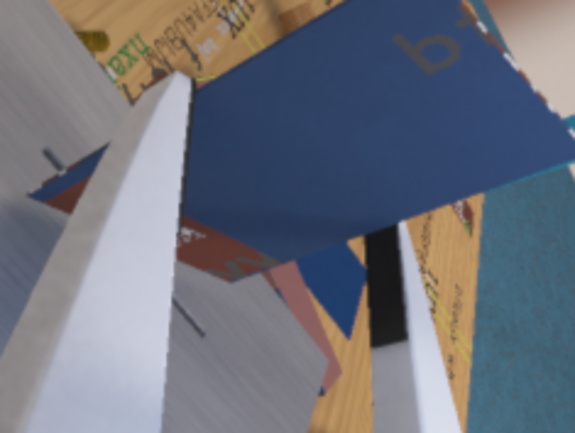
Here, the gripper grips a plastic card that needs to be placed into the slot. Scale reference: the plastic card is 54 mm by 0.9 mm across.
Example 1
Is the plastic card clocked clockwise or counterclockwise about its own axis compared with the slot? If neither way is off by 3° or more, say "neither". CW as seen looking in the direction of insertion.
Counterclockwise
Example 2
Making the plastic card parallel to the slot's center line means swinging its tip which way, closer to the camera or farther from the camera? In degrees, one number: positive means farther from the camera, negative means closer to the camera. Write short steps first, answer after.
If it were straight, the plastic card would be seen about 45° from end-on
It's seen about 43° from end-on
Its rear end leans 45 - 43 = 2° closer to the camera, so its tip points farther from the camera
Answer: -2
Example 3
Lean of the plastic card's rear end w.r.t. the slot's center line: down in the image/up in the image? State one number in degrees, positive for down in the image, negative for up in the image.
-2
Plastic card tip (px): (140, 243)
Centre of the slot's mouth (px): (129, 248)
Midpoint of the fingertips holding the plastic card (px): (293, 163)
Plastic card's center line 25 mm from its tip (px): (222, 206)
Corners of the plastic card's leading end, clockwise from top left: (32, 195), (226, 278), (226, 281), (31, 199)
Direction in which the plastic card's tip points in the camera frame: [-0.76, 0.34, 0.55]
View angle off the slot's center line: 44°
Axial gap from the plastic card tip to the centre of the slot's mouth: 3.4 mm
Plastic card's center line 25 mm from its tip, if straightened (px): (228, 209)
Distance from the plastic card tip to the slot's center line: 0.1 mm
